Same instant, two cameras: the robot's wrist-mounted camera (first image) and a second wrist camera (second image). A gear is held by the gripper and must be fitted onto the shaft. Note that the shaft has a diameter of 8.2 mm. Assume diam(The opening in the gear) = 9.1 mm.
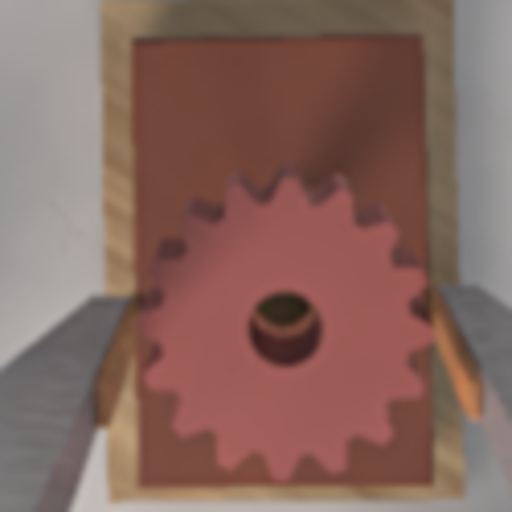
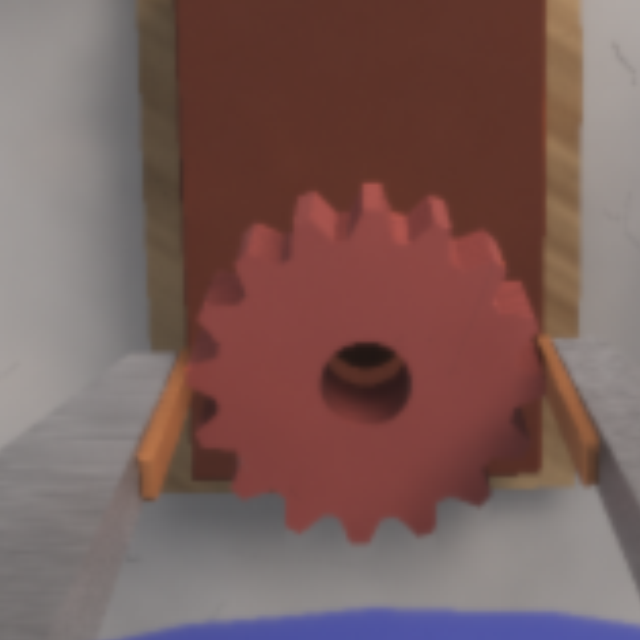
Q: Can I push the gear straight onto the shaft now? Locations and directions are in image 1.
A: Yes. It's lined up and straight, so push it straight on.
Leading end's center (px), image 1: [283, 301]
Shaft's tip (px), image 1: [282, 296]
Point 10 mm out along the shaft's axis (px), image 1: [283, 317]
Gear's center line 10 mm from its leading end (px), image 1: [285, 323]
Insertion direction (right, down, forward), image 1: [0.03, 0.02, 1.00]
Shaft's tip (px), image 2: [366, 333]
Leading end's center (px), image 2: [365, 345]
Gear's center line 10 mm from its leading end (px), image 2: [366, 376]
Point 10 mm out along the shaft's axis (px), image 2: [367, 363]
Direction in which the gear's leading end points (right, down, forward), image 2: [0.03, -0.05, 1.00]
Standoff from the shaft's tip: 3.5 mm
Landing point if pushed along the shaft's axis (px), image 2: [365, 335]
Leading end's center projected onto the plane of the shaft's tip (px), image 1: [283, 294]
